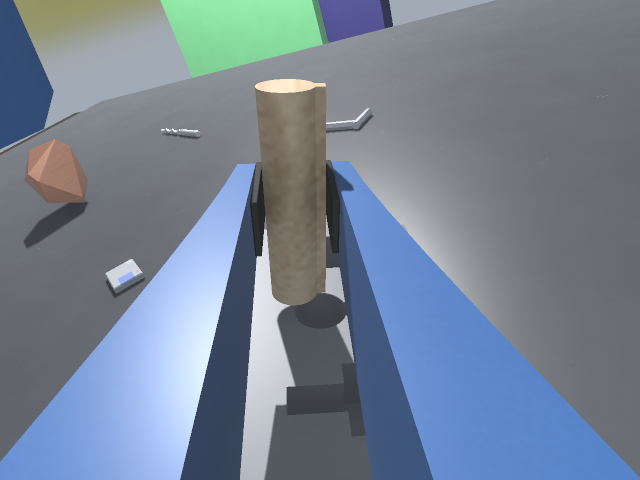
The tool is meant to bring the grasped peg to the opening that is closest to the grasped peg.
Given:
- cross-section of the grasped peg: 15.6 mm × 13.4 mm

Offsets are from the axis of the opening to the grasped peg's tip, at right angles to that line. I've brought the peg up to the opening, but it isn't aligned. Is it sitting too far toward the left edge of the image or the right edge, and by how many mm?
The left edge, 7.3 mm
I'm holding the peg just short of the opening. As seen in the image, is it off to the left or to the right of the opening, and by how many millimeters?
To the left, 7.3 mm
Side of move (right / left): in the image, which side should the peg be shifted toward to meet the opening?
Right
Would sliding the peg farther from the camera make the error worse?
Yes
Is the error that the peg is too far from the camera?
Yes
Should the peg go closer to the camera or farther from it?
Closer
